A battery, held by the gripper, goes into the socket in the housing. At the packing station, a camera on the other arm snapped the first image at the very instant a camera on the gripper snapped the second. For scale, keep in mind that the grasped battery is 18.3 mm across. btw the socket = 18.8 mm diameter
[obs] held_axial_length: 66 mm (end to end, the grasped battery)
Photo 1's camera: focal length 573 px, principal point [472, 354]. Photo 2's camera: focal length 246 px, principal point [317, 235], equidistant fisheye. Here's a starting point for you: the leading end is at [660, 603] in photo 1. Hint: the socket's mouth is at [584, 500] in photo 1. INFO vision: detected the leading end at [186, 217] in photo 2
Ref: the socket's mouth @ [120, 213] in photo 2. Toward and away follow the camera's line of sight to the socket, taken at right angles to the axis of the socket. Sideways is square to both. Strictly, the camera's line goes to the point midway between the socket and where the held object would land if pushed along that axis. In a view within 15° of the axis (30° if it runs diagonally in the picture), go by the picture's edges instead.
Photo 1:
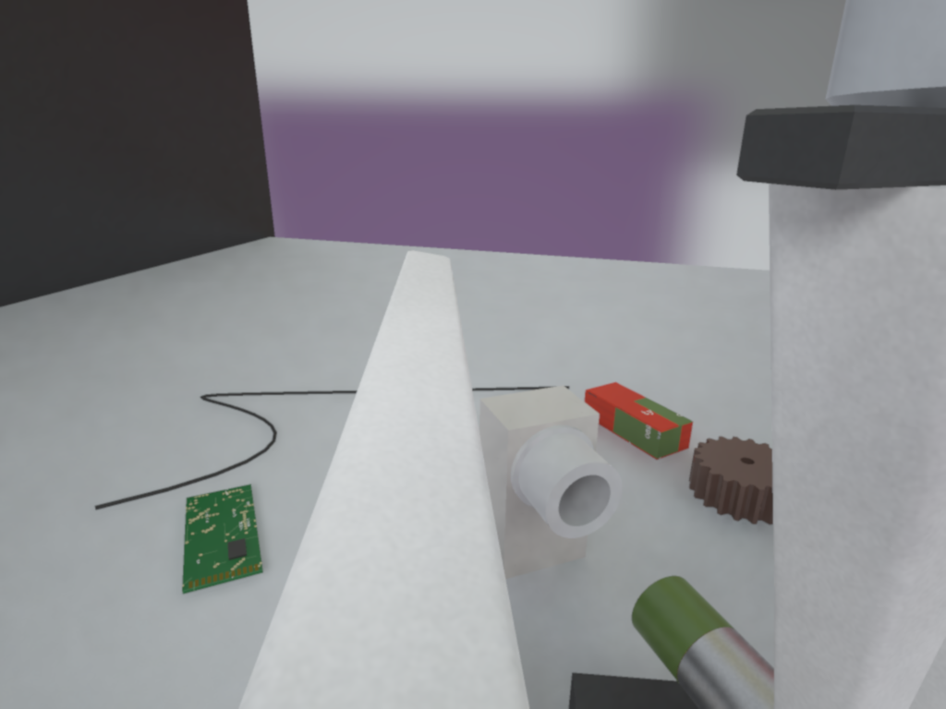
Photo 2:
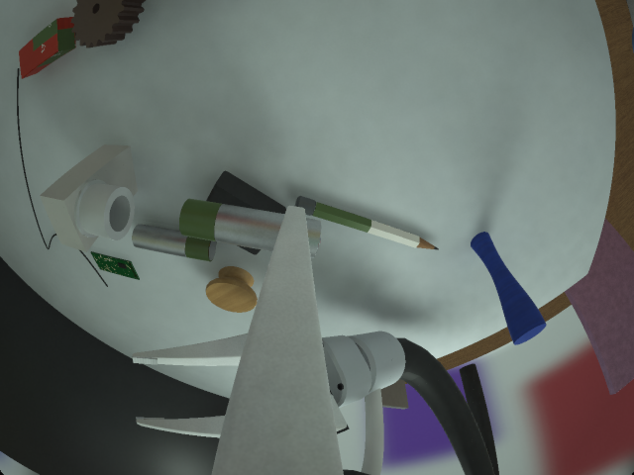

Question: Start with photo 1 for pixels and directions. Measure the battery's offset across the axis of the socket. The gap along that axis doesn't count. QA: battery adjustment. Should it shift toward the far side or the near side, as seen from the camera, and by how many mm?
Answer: Near side, 5.1 mm
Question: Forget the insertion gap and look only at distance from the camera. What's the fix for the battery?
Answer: Move it toward the camera.
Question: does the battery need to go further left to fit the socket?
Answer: no
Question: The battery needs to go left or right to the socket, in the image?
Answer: Right
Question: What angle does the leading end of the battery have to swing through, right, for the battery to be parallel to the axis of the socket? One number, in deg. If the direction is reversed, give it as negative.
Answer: 0.2
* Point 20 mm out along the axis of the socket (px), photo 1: [621, 540]
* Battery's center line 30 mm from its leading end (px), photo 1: [749, 703]
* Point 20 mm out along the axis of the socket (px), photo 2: [149, 219]
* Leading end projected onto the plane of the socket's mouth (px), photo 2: [126, 206]
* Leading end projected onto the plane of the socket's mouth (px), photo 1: [583, 517]
